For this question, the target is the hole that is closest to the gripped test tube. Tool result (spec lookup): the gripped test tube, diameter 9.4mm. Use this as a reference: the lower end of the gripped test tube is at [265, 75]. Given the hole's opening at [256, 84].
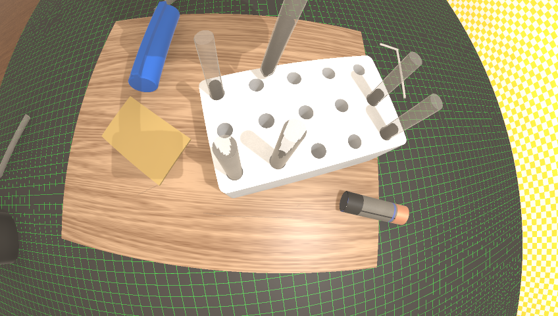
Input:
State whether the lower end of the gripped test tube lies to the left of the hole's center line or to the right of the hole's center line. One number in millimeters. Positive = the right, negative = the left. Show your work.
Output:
Tip at [265, 75], hole at [256, 84]
Gap along the axis ≈ 2.4 mm
Pushed straight in, it lands at [264, 77]
Its miss has a component of 7.7 px to the right
Scale that way ≈ 1.46 px/mm
Offset = 7.7 / 1.46 = 5.3 mm
Final answer: +5.3
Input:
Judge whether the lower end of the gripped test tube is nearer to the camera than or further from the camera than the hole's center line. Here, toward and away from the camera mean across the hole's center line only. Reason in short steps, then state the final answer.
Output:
Tip at [265, 75], hole at [256, 84]
Gap along the axis ≈ 2.4 mm
Pushed straight in, it lands at [264, 77]
Its miss has a component of 8.2 px further from the camera
Scale that way ≈ 1.23 px/mm
Offset = 8.2 / 1.23 = 6.7 mm
Final answer: further
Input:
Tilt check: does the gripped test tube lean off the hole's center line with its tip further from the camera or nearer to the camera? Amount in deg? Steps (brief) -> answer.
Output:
Tip at [265, 75]
50 mm back along its center line: [283, 29]
If it were straight, that would be at [271, 24]
The difference has a component of 3.6 px nearer to the camera
At about 1.34 px/mm, that's 3.6 / 1.34 = 2.7 mm
Its rear end leans asin(2.7 / 50) = 3° that way, so its tip points further from the camera
Final answer: 3 deg further
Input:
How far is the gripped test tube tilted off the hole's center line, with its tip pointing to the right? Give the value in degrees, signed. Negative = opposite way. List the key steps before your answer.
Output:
Tip at [265, 75]
50 mm back along its center line: [283, 29]
If it were straight, that would be at [271, 24]
The difference has a component of 11.7 px to the right
At about 1.99 px/mm, that's 11.7 / 1.99 = 5.9 mm
Its rear end leans asin(5.9 / 50) = 7° that way, so its tip points to the left
Final answer: -7
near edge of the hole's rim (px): [255, 91]
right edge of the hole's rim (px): [263, 85]
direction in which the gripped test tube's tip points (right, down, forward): [-0.23, 0.16, 0.96]
